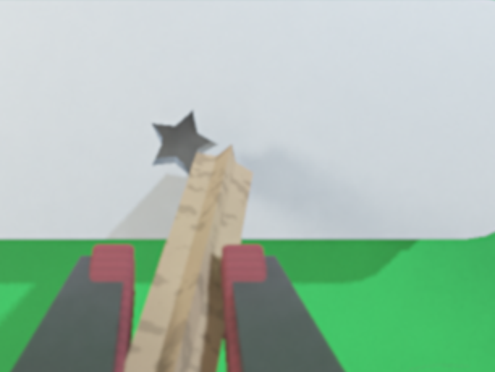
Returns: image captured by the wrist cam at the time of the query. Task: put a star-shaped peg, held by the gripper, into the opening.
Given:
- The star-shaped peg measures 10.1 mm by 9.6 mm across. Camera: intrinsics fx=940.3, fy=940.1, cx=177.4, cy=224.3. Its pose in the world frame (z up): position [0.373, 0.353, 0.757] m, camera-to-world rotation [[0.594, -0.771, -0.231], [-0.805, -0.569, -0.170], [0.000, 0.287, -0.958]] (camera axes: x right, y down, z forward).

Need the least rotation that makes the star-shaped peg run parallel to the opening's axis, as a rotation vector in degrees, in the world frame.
[1, 12, 0]

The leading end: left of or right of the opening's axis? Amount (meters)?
0.0069 m right

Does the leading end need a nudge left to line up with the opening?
yes

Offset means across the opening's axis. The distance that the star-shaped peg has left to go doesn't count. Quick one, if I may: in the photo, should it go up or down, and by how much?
Up, 2.7 mm

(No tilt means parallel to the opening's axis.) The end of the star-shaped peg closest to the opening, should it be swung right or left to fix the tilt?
It should be swung left.

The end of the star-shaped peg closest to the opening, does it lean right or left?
It leans right.

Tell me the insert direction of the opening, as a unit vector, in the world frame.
[0.00, 0.00, -1.00]

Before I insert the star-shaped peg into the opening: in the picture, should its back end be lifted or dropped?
Lifted

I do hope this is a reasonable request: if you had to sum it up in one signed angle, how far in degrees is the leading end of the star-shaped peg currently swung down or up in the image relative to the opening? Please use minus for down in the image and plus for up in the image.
+9°

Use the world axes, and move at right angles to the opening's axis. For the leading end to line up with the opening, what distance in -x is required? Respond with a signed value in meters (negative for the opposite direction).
0.0019

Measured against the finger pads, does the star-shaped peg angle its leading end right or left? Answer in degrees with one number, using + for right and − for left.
8

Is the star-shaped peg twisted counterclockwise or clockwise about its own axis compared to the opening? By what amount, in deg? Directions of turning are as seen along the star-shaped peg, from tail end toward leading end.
0°

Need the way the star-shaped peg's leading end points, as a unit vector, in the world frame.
[0.21, -0.02, -0.98]
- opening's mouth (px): [181, 144]
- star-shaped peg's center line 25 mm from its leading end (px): [205, 234]
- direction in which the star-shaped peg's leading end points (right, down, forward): [0.14, -0.43, 0.89]
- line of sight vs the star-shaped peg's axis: 23°

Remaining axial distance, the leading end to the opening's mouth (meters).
Unclear when looking along the axis: probably 0.0010 to 0.0190 m. A look from the side would help.
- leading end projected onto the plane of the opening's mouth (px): [220, 159]
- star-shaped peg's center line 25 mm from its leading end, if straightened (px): [230, 209]
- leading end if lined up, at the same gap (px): [181, 154]
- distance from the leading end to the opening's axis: 0.0075 m
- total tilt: 12°
